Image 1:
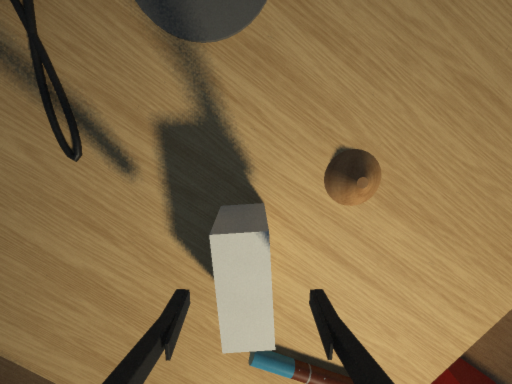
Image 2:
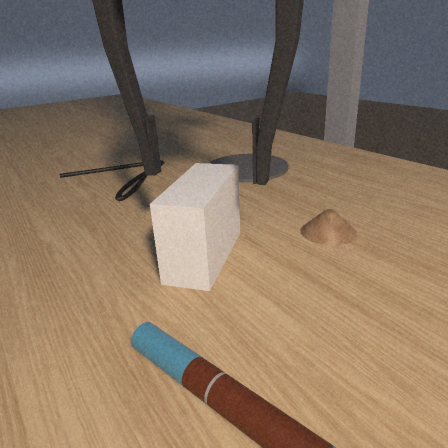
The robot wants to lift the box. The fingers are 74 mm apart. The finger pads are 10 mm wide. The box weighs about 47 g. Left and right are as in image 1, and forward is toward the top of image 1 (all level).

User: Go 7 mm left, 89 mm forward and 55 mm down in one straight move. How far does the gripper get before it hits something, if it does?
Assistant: All the way
